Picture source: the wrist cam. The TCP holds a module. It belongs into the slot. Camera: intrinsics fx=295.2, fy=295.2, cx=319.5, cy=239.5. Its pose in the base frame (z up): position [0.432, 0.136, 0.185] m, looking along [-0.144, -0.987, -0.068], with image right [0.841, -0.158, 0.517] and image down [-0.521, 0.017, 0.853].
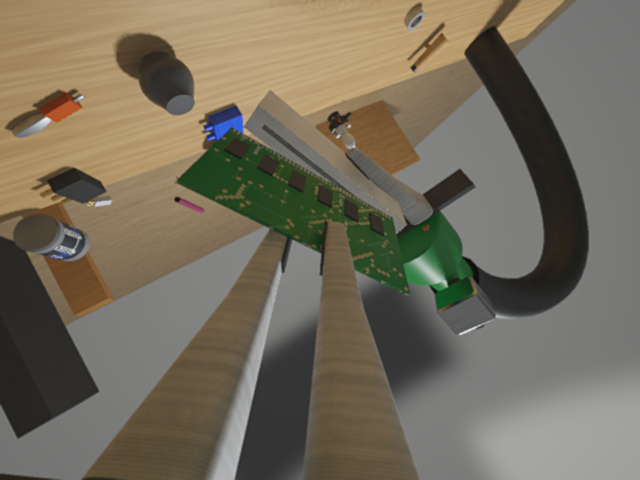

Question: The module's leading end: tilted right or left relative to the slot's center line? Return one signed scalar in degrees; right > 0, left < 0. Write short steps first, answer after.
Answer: Leading end at (317, 176)
50 mm back along its center line: (306, 237)
If it were straight, that would be at (314, 237)
The difference has a component of 7.2 px left
At about 2.8 px/mm, that's 7.2 / 2.8 = 2.6 mm
Its rear end leans asin(2.6 / 50) = 3° that way, so its leading end points right
=> 3

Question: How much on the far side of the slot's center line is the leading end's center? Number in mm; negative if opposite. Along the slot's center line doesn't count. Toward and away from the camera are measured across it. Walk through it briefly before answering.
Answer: Leading end at (317, 176), slot at (332, 180)
Gap along the axis ≈ 16.5 mm
Pushed straight in, it lands at (318, 163)
Its miss has a component of 17.0 px to the near side
Scale that way ≈ 1.71 px/mm
Offset = 17.0 / 1.71 = 9.9 mm
=> -9.9

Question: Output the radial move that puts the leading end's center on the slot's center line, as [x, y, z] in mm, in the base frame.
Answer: [1.5, -6.9, 10.4]

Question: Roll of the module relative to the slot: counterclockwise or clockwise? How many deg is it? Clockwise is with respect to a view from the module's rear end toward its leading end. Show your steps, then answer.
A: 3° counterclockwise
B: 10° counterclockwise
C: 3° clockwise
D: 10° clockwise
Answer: Across its leading end, its midline runs from (235, 130) to (388, 216)
Matched to the slot, that would run from (242, 117) to (378, 225)
So it's rolled about 10° counterclockwise
=> B

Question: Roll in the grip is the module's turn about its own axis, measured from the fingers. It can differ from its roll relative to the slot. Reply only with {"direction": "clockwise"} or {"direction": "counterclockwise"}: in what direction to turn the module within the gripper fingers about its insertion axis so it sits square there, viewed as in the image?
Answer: {"direction": "counterclockwise"}

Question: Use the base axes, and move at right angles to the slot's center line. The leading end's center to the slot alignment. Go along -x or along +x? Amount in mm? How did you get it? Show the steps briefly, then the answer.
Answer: Move right ≈ 7.7 mm, along [0.84, -0.14, 0.53]
Move to the far side ≈ 9.9 mm, along [-0.50, -0.58, 0.64]
x: 7.7 × 0.84 + 9.9 × -0.5 = 1.5 mm
=> 1.5 mm +x

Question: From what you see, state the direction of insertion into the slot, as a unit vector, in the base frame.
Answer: [0.22, -0.80, -0.56]
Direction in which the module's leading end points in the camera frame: [0.07, -0.60, 0.80]
